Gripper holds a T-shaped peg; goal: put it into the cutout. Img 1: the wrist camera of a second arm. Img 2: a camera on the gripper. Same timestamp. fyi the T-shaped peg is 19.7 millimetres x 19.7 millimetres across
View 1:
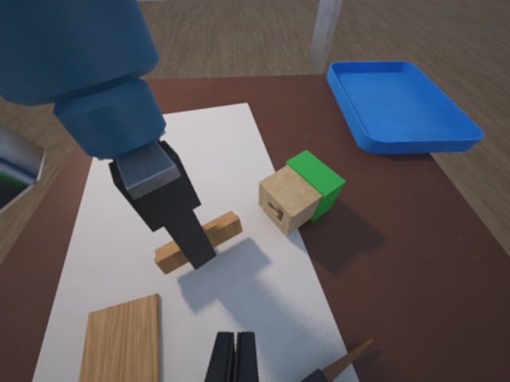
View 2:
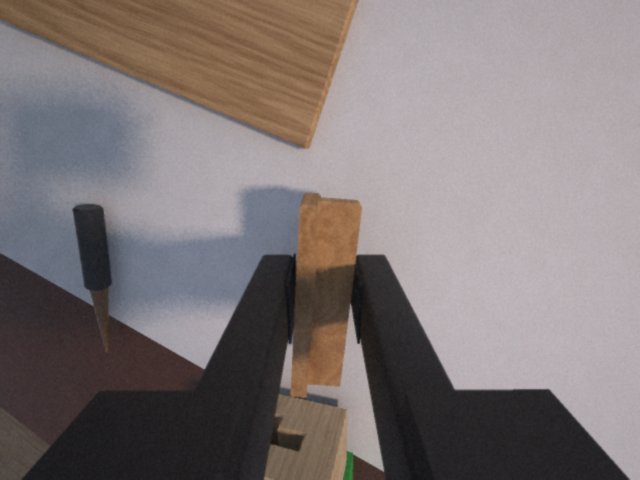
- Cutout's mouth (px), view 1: (275, 210)
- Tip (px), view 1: (236, 218)
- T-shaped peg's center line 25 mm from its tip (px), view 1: (213, 231)
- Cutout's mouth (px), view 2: (280, 436)
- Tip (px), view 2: (316, 379)
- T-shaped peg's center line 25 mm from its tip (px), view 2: (320, 330)
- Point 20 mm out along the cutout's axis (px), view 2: (278, 402)
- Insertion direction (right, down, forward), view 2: [0.00, 0.95, 0.32]
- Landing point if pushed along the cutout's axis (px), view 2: (316, 439)
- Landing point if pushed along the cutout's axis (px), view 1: (264, 201)
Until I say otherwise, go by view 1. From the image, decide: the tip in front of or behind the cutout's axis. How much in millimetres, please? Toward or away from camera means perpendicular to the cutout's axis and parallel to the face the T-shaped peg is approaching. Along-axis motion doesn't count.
9 mm behind
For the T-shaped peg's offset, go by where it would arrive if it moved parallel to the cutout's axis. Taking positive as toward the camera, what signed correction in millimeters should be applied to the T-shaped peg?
+9 mm
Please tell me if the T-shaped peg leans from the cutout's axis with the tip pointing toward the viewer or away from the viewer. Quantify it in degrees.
1° toward
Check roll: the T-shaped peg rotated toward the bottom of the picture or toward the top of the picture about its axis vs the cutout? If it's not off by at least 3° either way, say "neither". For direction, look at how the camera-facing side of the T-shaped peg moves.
Up
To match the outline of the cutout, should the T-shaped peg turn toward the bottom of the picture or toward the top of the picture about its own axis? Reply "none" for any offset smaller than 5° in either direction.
Down
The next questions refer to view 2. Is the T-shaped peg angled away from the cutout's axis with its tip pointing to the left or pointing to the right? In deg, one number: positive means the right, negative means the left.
-4
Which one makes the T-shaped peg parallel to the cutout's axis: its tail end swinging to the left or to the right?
Left
